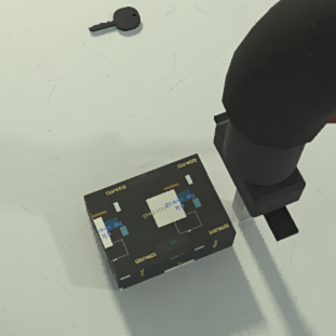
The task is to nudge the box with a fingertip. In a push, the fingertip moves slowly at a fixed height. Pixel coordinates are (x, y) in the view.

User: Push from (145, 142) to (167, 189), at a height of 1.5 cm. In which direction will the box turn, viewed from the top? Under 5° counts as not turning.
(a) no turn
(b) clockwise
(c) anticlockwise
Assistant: b
